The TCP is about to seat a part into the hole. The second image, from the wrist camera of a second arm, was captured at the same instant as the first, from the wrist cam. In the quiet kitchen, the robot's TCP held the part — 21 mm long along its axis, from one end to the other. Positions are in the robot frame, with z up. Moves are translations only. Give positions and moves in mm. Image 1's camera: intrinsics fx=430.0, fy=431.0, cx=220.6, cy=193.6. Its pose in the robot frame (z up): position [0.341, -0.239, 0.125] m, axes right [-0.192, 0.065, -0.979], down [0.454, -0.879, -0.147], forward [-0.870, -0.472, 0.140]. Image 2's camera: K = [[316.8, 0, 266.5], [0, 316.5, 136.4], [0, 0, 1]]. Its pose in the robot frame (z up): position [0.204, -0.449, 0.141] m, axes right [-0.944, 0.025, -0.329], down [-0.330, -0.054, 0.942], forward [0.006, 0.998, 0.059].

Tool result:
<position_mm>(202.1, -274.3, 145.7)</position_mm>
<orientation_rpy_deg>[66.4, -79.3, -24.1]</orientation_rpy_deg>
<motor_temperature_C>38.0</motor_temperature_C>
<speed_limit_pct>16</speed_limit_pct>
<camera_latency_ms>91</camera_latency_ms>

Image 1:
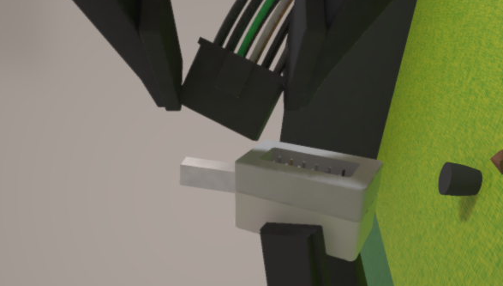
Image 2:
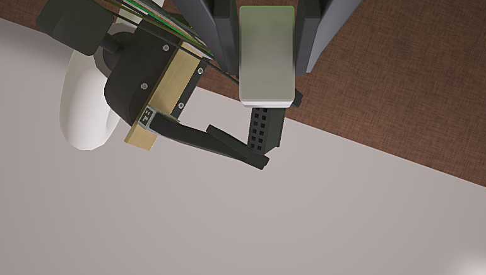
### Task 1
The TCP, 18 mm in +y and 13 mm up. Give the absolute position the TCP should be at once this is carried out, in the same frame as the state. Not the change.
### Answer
(202.1, -256.3, 158.7)

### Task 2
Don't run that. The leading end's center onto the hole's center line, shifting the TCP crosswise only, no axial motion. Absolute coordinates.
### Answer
(207.9, -272.0, 116.0)
